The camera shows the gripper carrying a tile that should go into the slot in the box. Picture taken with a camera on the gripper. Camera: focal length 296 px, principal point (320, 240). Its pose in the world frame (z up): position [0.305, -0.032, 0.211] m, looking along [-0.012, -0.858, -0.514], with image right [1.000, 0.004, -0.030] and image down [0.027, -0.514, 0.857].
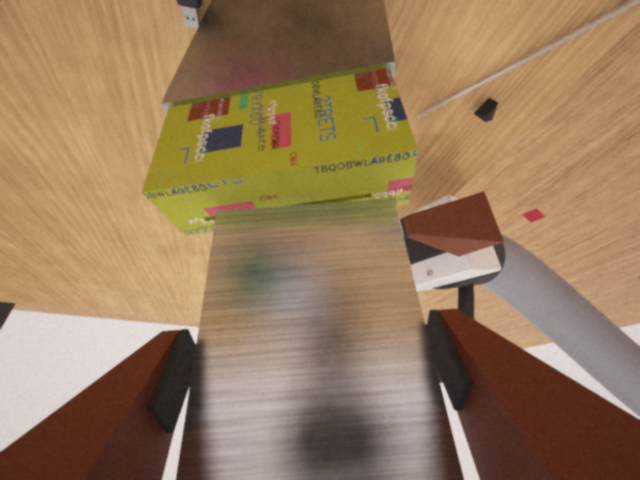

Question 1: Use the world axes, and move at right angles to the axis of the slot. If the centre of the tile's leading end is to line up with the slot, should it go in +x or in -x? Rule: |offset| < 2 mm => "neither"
-x
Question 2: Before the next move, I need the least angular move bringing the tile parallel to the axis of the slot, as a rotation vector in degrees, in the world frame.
[0, 0, 0]
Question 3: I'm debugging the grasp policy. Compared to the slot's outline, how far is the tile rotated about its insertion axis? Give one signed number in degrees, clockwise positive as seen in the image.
6°
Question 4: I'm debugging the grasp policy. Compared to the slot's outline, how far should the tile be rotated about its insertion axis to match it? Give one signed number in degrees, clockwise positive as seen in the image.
-6°
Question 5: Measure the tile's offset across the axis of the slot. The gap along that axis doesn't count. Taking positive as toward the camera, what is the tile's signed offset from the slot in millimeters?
+4 mm
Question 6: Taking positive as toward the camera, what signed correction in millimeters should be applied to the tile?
-4 mm
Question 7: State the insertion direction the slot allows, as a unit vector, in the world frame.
[-0.10, -0.01, -1.00]
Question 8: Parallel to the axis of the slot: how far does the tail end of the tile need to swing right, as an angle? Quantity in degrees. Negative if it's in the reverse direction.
0
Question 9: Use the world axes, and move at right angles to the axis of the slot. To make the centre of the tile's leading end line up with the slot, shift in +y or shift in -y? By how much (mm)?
-y, 3 mm
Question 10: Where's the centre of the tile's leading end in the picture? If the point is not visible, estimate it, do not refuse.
(305, 205)
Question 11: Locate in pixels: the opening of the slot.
(286, 207)
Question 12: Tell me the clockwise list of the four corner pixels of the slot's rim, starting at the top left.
(203, 217), (371, 193), (371, 197), (206, 221)
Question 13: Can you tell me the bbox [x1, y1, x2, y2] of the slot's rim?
[203, 193, 371, 221]
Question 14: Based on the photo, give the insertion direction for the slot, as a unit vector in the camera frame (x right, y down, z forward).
[-0.07, -0.85, 0.52]
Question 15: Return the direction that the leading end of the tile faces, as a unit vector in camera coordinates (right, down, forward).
[-0.06, -0.85, 0.53]
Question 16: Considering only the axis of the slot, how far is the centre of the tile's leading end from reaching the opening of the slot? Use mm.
2 mm
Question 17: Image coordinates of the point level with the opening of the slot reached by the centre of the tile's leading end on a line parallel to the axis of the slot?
(304, 201)
